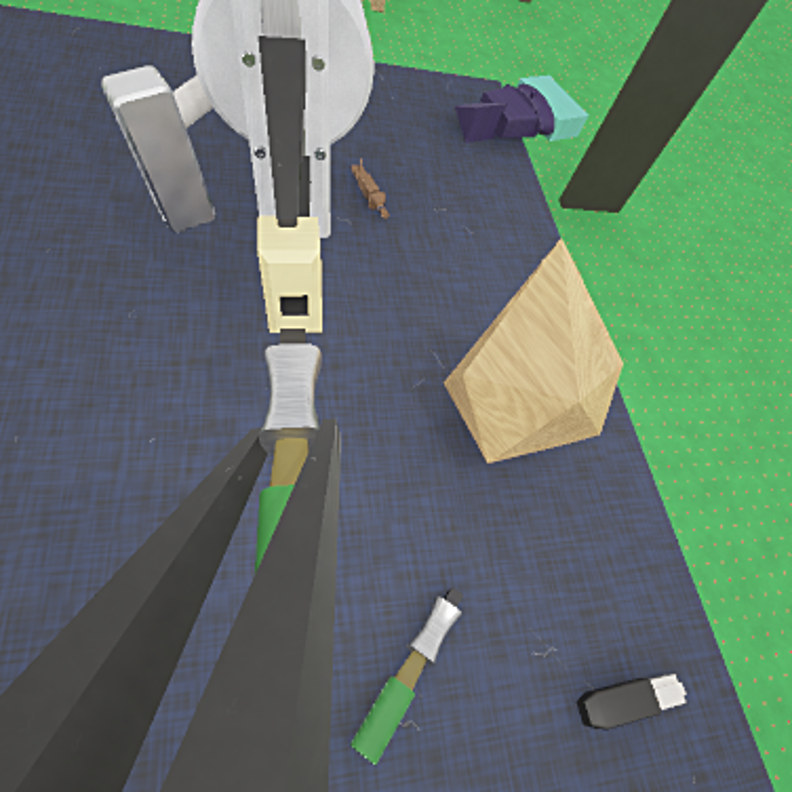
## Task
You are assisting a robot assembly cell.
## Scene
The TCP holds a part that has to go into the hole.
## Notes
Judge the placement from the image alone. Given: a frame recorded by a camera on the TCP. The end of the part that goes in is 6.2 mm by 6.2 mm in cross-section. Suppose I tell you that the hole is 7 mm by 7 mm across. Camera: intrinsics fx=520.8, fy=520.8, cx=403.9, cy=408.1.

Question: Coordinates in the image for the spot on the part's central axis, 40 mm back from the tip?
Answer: (291, 472)

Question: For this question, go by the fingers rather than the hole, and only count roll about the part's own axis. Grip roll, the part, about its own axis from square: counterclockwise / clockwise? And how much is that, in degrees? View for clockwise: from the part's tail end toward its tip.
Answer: Hard to tell from this view: probably between 25° clockwise and 5° counterclockwise. I'd look again from closer, or from another side.

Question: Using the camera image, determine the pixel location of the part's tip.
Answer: (293, 336)

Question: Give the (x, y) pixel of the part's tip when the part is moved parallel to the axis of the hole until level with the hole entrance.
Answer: (293, 299)

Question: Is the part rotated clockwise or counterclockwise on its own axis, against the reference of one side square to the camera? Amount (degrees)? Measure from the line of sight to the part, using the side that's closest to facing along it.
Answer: Hard to tell from this view: probably between 11° clockwise and 19° counterclockwise. A closer look or another angle would help.

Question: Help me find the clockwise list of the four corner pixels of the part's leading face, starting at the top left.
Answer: (280, 328), (305, 327), (307, 344), (283, 345)

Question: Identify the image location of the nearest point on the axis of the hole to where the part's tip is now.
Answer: (295, 343)

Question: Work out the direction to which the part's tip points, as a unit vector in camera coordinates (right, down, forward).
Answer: [-0.11, -0.80, 0.59]

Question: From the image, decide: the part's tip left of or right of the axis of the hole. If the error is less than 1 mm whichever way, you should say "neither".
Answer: neither

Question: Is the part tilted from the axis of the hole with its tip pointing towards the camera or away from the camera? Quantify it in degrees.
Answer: Away, 1°

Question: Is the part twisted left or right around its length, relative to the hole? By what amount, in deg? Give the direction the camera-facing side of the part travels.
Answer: Can't tell exactly from this view: probably between 7° left and 23° right. I'd look again from closer, or from another side.

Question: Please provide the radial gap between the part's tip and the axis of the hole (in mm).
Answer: 2.6 mm
